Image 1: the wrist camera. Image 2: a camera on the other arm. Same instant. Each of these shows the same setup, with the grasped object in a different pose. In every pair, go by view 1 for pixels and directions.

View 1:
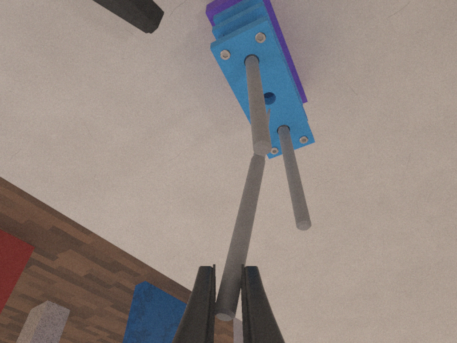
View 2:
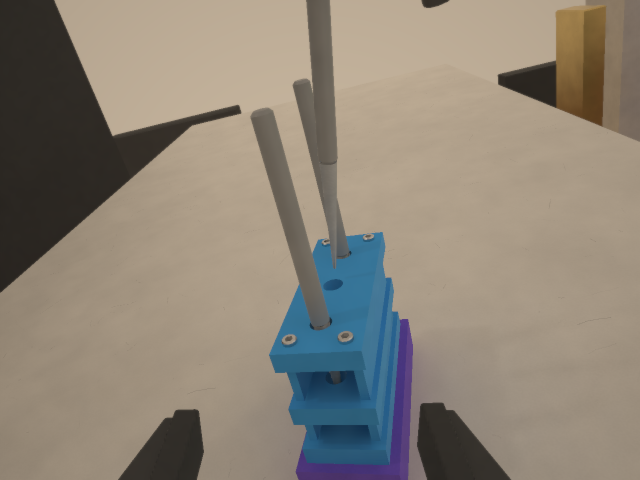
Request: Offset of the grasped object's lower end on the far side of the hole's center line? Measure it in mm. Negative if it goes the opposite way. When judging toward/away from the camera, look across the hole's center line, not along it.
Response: 3.3

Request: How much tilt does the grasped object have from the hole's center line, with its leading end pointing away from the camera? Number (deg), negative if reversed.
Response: 3

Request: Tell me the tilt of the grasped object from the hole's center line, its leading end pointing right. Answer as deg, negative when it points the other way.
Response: 11
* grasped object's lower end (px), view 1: [269, 109]
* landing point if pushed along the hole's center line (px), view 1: [268, 104]
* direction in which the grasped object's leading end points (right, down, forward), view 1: [0.20, -0.65, 0.73]

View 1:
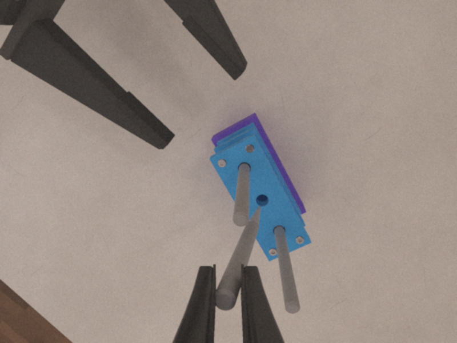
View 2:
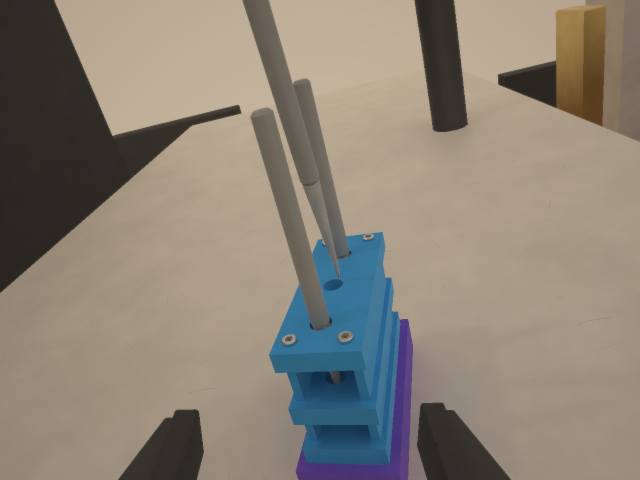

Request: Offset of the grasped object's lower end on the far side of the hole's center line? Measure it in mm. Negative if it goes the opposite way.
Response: 2.9

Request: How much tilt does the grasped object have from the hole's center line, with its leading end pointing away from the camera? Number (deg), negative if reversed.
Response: 10

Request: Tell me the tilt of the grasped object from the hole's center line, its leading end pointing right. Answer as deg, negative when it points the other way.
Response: 6
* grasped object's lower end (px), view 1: [260, 206]
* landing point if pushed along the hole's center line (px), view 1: [260, 205]
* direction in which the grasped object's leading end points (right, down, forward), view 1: [0.18, -0.13, 0.98]

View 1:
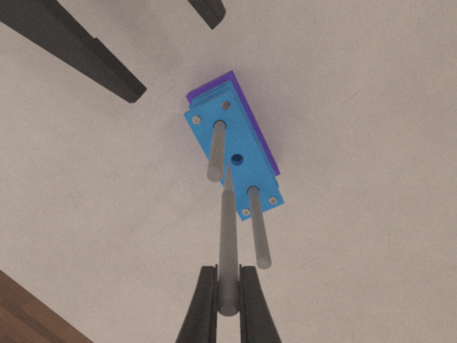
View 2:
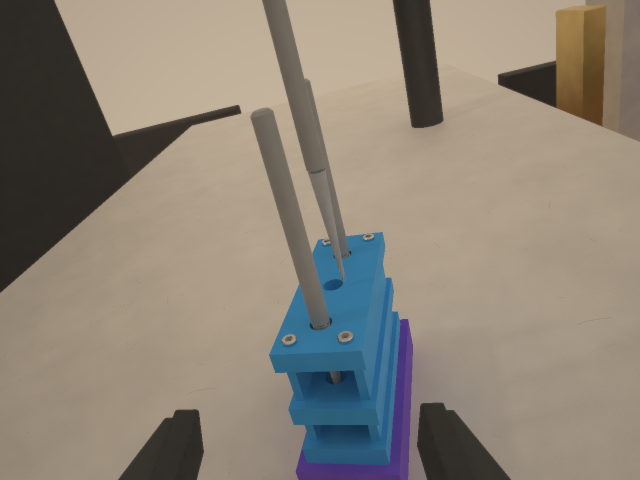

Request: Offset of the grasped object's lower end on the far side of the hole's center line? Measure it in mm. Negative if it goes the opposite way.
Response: 0.8

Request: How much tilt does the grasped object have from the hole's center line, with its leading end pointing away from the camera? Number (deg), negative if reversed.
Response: 0

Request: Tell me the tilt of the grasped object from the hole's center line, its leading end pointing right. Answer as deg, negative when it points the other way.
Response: 0
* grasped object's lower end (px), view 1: [228, 162]
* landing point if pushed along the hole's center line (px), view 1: [228, 161]
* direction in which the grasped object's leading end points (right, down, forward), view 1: [0.00, -0.38, 0.92]

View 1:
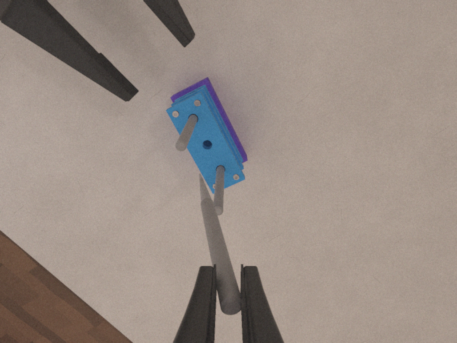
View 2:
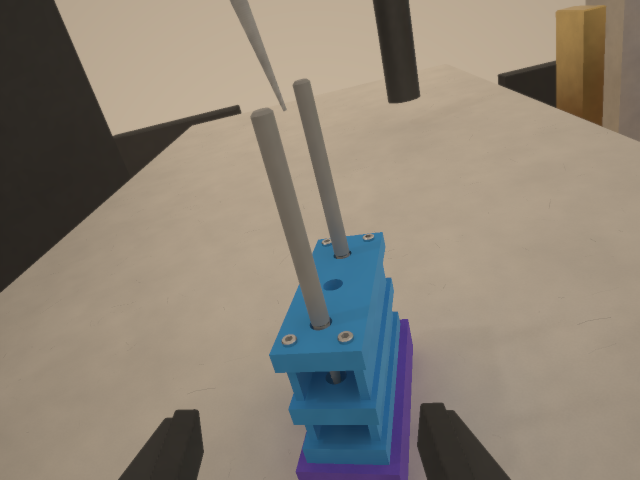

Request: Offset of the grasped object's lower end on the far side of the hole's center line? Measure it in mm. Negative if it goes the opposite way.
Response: -1.5

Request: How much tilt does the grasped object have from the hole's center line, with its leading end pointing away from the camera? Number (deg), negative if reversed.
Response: 5

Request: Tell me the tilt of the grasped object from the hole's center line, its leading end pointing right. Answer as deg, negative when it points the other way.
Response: -8
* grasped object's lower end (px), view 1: [199, 174]
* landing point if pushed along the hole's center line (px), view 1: [206, 142]
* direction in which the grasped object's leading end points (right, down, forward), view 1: [-0.16, -0.31, 0.94]

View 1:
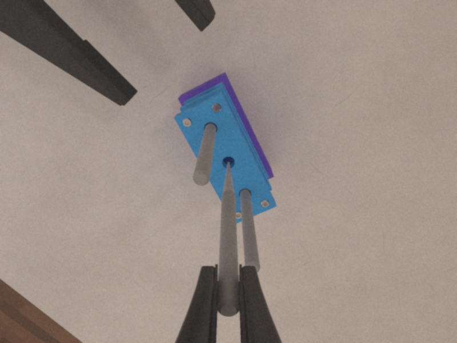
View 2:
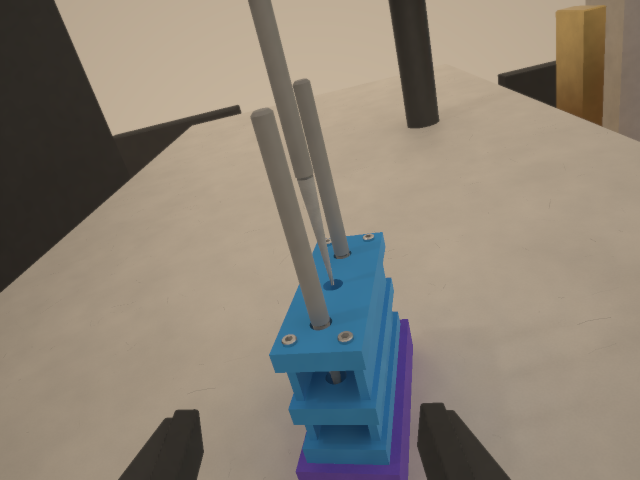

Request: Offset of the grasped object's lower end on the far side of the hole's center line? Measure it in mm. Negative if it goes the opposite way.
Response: 0.0

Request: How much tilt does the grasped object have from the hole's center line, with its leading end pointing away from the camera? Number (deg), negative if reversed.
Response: 0

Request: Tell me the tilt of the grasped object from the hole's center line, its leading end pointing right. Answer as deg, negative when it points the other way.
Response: 0
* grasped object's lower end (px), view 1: [228, 162]
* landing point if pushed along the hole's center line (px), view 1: [228, 162]
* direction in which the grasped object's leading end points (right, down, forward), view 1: [0.00, -0.38, 0.92]
